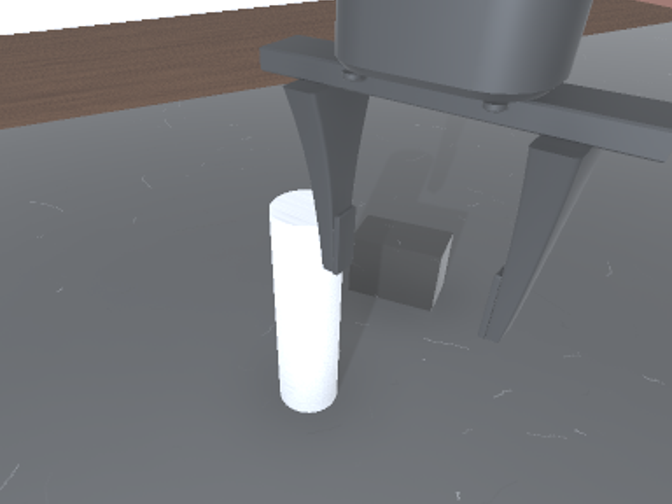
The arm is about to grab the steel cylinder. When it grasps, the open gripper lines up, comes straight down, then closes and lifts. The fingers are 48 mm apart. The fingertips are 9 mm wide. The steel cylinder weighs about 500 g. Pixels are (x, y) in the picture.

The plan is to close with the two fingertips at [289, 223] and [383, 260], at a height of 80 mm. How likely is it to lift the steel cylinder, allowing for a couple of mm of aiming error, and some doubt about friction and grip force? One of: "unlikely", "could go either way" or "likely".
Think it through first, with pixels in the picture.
Way in: clear.
The fingers overlap it by 23 mm from their tips.
They only catch its edge, so the first finger pushes it aside.
Answer: unlikely
